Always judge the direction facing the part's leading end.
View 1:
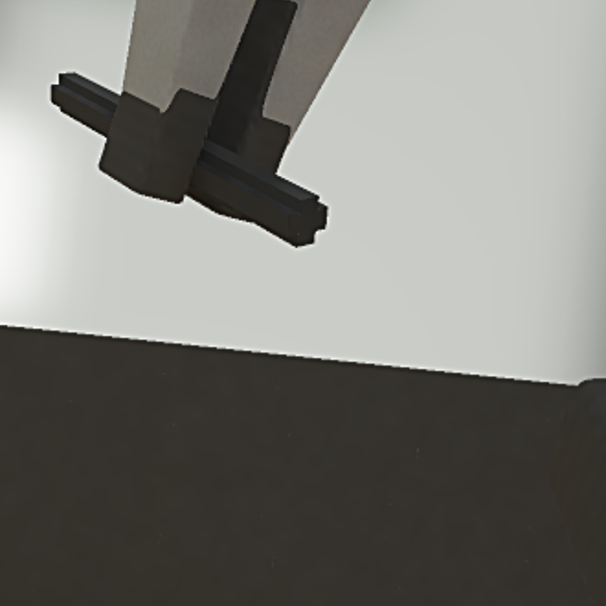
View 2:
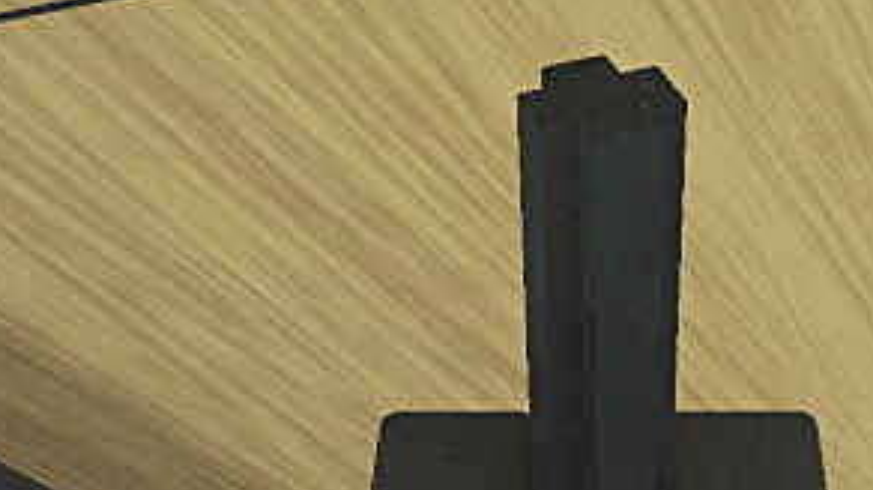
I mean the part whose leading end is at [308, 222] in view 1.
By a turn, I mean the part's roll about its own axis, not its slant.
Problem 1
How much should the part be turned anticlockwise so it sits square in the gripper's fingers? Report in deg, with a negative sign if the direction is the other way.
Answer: -21.7
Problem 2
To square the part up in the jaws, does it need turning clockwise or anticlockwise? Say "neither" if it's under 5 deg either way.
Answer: clockwise
